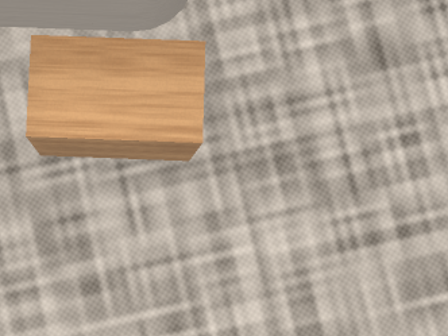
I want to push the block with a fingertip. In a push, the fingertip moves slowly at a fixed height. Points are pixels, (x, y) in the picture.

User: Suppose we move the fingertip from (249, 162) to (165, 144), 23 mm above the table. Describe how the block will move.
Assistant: It slides, and turns clockwise by about 15° (seen from above).
